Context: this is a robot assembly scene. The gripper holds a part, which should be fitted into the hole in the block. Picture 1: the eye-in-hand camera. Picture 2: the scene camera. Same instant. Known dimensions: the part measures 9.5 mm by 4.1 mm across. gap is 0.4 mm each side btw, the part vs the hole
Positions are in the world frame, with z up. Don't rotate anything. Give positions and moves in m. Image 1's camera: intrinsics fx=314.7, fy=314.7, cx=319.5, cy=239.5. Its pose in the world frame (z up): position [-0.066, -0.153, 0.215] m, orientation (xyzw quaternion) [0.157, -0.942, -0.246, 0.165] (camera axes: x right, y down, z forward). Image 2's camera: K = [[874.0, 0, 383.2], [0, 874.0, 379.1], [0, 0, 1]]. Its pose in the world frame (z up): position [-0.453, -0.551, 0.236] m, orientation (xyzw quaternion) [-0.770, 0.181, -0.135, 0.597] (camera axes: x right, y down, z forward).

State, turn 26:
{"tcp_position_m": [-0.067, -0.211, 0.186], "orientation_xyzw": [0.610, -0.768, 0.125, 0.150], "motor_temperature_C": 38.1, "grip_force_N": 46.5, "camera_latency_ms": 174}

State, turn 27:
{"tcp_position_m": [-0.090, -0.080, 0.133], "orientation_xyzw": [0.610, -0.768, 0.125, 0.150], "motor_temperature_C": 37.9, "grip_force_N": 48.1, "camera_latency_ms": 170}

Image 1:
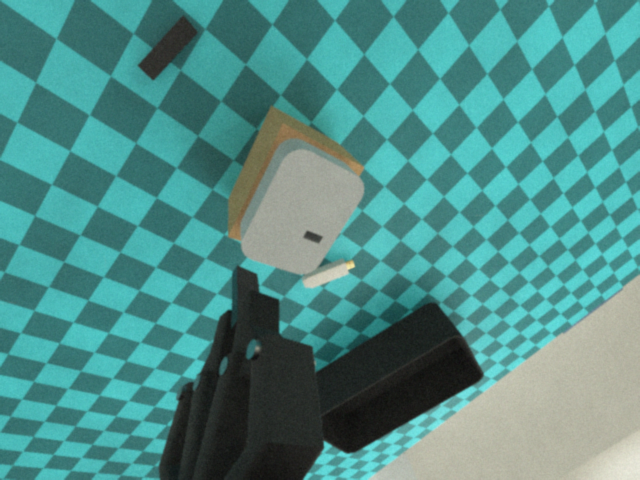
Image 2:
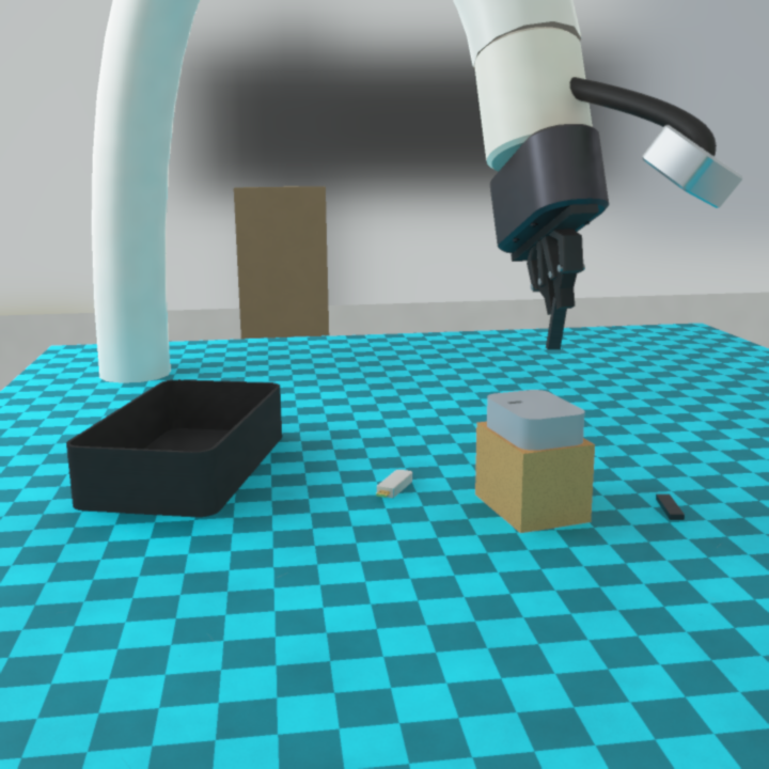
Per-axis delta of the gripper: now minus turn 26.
[-0.023, 0.131, -0.053]

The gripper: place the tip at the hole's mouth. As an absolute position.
[-0.126, -0.089, 0.102]
